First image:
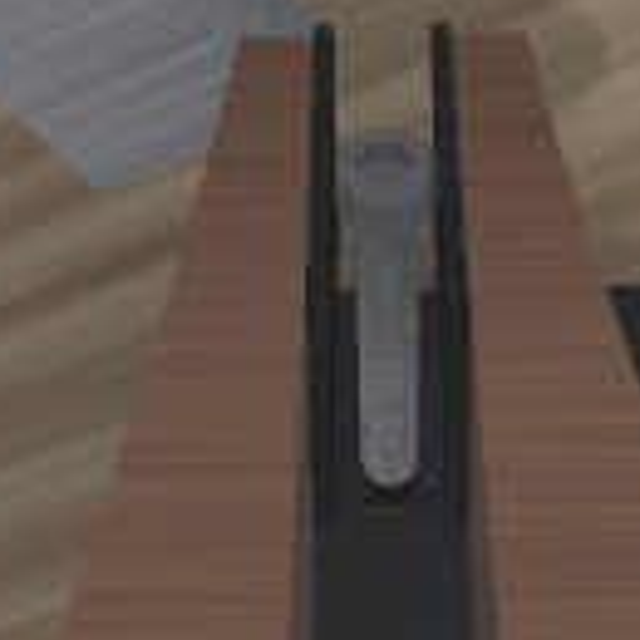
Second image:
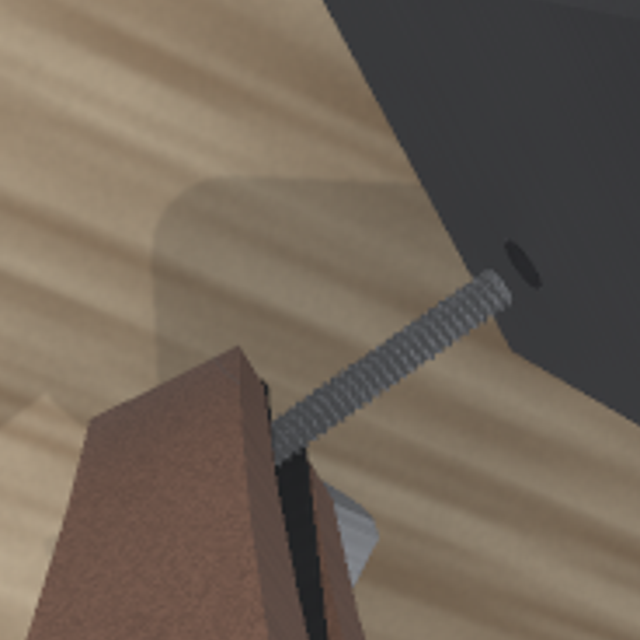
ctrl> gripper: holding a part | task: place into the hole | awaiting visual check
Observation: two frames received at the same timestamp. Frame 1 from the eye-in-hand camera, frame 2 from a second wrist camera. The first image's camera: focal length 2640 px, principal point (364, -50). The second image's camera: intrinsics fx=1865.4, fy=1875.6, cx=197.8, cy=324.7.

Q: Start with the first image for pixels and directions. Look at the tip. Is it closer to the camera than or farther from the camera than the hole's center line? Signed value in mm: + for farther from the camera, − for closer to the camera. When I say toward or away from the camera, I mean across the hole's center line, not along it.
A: -0.5

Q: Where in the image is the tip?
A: (390, 463)

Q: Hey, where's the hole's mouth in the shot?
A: (391, 479)

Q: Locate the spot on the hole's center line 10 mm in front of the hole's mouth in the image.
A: (389, 369)

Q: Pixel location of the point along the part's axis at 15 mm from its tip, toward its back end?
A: (387, 289)

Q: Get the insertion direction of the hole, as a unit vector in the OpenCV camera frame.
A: [0.02, 0.70, 0.71]

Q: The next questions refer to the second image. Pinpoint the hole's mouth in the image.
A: (523, 264)

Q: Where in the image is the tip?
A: (499, 285)

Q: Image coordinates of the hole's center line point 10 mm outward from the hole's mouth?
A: (402, 349)

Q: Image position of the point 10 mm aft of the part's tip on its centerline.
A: (378, 370)

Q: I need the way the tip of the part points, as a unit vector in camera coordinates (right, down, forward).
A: [0.82, -0.56, 0.11]

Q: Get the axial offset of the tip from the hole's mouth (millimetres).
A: 2.2

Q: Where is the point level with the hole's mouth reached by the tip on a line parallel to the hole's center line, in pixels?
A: (526, 266)

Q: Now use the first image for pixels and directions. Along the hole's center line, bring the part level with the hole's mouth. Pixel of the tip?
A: (390, 487)
